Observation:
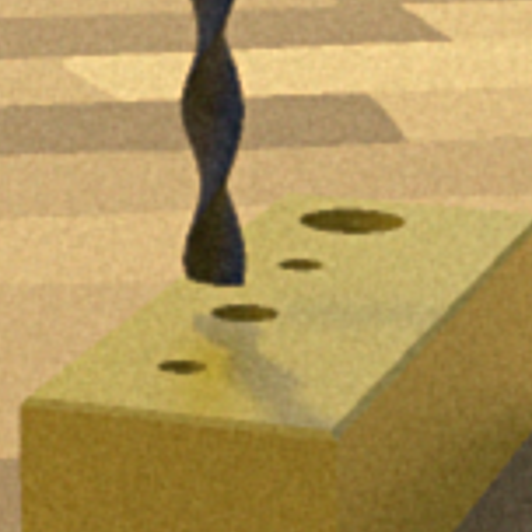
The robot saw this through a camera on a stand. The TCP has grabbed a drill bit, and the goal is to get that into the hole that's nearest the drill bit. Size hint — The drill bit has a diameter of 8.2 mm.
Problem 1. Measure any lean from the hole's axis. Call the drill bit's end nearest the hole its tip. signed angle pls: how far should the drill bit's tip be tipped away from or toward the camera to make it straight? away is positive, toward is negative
-6°

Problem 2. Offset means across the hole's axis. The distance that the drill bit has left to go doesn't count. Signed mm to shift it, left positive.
-4 mm

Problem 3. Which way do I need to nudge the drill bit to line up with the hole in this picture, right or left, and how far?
Right, 4 mm
